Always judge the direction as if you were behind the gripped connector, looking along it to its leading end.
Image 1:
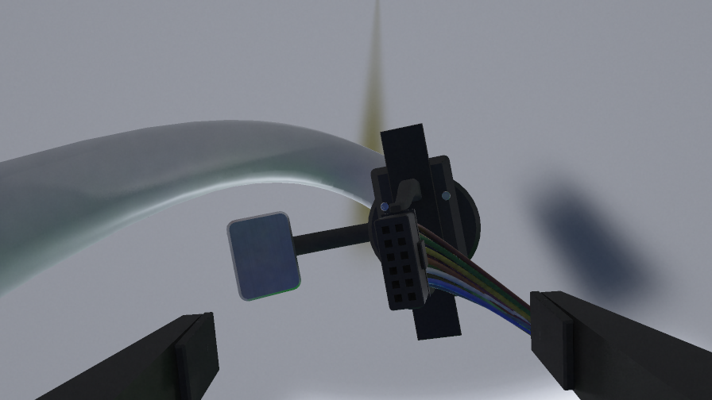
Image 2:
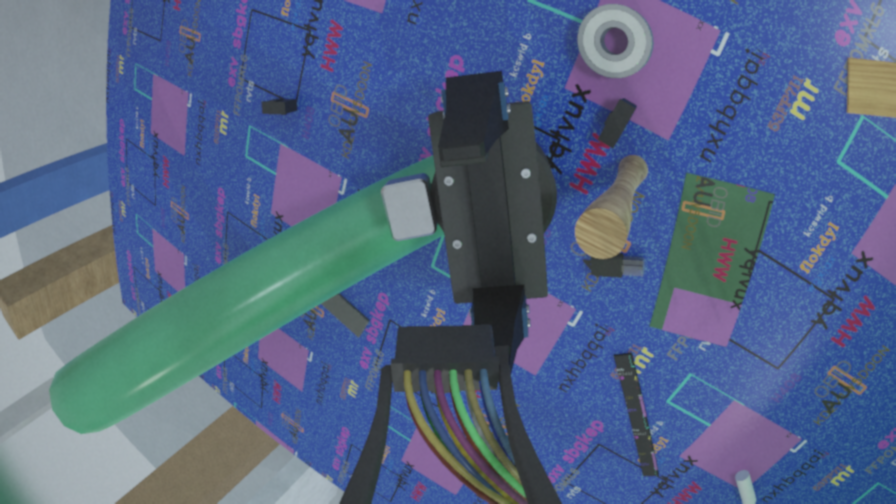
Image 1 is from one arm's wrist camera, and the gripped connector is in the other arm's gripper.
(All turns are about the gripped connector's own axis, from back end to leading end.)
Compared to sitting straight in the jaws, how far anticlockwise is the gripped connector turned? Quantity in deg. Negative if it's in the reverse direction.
0
